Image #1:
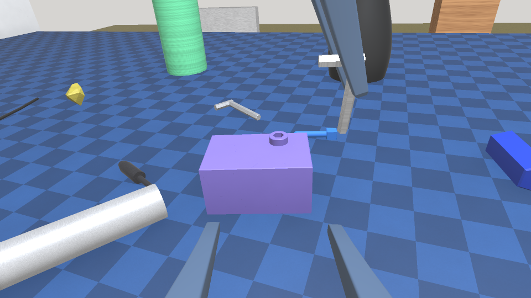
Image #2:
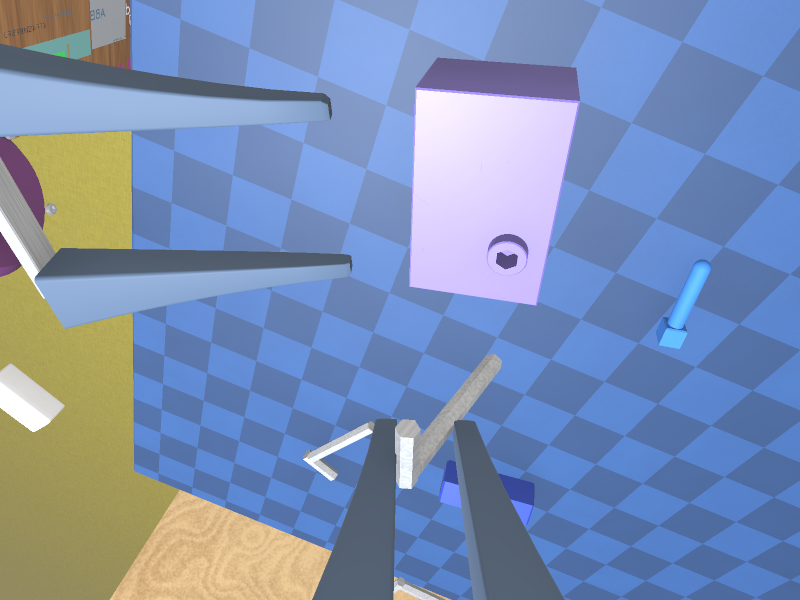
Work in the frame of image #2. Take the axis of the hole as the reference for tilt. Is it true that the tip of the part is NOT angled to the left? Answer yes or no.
yes
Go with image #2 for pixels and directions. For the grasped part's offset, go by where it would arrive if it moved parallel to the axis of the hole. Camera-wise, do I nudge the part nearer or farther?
nearer
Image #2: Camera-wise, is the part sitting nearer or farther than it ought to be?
farther
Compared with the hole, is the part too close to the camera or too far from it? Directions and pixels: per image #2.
Too far
